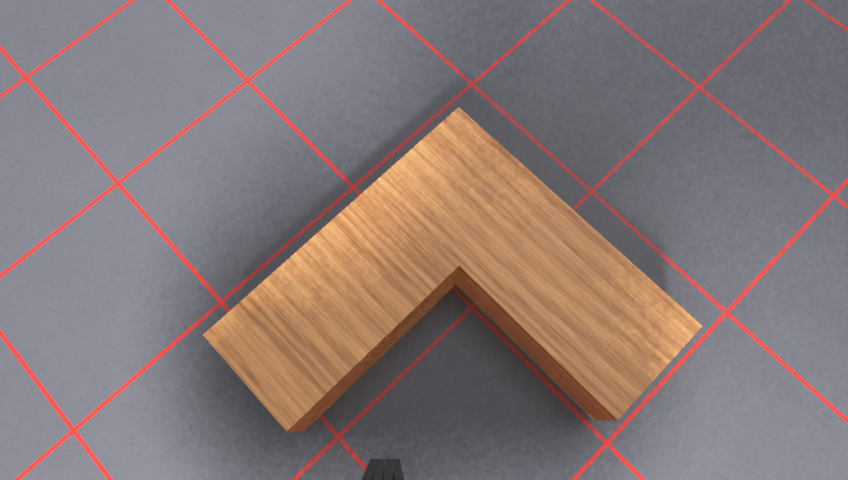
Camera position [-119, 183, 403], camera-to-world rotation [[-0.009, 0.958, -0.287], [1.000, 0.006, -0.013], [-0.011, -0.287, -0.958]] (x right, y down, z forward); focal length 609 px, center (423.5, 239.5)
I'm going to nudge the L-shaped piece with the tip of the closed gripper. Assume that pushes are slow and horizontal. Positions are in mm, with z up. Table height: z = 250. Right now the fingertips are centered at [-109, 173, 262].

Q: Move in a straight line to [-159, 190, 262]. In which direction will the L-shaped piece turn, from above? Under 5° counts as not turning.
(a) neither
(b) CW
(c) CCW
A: a
